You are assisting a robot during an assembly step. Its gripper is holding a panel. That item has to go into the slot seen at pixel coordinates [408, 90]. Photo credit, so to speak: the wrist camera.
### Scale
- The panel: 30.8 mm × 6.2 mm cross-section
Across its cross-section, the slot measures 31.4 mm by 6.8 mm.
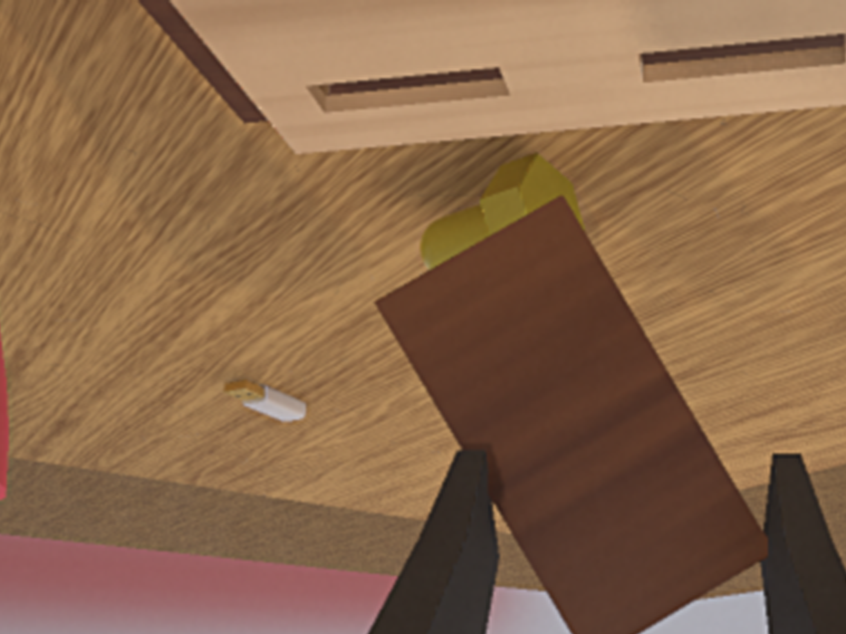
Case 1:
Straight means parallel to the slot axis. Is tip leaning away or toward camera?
toward
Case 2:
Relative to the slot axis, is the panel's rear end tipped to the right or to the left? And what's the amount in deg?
32 degrees right
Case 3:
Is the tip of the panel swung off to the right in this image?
No.
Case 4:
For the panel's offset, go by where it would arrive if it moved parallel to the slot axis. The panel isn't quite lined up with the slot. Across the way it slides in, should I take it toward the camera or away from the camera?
away
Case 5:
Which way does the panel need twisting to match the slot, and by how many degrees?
Counterclockwise, 7°
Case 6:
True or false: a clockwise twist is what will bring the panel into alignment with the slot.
False
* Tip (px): (471, 254)
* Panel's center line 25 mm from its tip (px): (559, 402)
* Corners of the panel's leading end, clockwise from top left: (373, 301), (562, 193), (564, 209), (383, 312)
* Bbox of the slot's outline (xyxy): [304, 67, 510, 112]
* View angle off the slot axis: 55 degrees
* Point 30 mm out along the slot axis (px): (401, 265)
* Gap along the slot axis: 32.3 mm
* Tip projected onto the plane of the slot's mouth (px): (476, 57)
